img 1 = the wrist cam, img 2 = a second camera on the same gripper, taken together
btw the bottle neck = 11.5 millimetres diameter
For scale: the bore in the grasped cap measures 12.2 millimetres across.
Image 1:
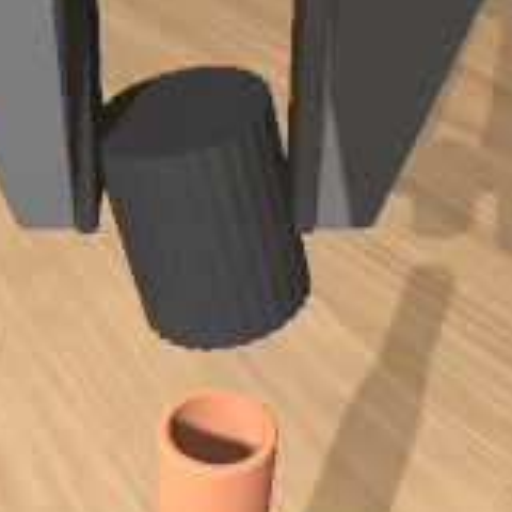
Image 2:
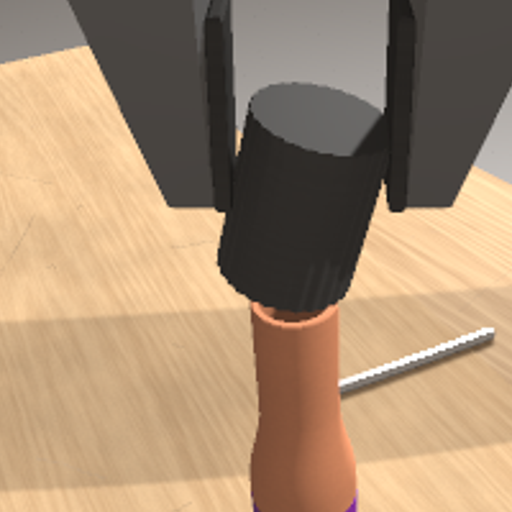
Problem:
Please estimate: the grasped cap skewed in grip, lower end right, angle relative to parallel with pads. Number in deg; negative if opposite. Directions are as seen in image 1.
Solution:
13
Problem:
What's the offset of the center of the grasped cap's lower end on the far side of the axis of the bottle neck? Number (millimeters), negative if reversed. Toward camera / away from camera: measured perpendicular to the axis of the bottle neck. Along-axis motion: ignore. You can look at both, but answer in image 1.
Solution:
7.5
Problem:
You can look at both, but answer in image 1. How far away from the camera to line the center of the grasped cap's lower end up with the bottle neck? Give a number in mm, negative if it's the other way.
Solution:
-7.5
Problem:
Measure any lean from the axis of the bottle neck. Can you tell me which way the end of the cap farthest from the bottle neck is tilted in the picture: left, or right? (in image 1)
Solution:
Left
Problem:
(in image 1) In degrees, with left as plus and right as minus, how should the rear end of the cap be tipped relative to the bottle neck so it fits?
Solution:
-14°
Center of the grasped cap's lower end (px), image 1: [227, 294]
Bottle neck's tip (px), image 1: [217, 428]
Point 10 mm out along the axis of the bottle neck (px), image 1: [222, 350]
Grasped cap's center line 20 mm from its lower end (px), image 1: [179, 111]
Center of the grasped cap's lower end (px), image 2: [284, 268]
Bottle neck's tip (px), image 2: [293, 299]
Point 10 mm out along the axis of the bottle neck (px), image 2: [290, 235]
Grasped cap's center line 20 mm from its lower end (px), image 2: [323, 118]
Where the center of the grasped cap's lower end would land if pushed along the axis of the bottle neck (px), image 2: [287, 336]
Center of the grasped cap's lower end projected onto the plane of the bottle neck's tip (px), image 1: [222, 375]
